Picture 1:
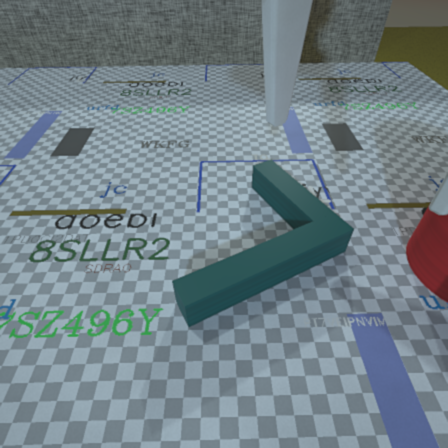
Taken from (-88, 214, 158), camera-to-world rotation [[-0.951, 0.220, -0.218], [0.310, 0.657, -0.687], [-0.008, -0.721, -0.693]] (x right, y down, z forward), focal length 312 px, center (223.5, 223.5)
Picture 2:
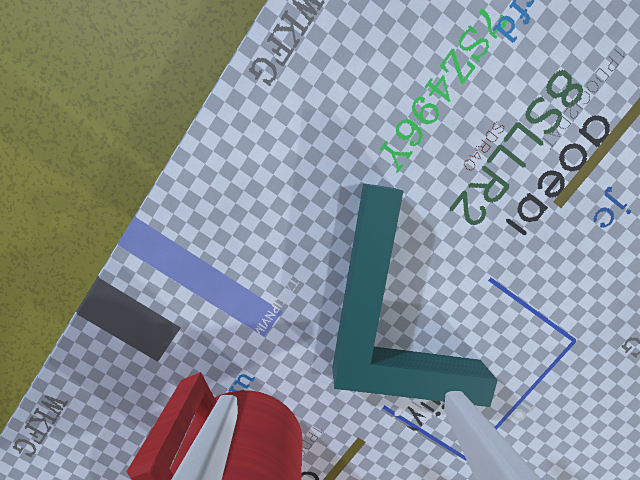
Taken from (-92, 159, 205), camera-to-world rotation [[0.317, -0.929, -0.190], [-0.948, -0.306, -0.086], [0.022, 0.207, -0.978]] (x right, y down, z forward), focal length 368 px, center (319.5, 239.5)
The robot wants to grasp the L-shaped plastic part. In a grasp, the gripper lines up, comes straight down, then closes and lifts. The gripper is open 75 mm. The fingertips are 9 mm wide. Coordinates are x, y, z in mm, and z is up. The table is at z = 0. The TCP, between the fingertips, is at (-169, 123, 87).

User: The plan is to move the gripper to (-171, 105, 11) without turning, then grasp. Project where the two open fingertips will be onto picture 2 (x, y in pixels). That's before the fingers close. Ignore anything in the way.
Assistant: (293, 328) and (424, 327)

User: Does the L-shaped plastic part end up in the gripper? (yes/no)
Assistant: yes

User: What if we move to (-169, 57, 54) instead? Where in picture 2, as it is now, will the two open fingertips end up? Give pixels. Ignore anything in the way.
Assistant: (389, 397) and (550, 394)

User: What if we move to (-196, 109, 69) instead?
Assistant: (259, 437) and (434, 434)
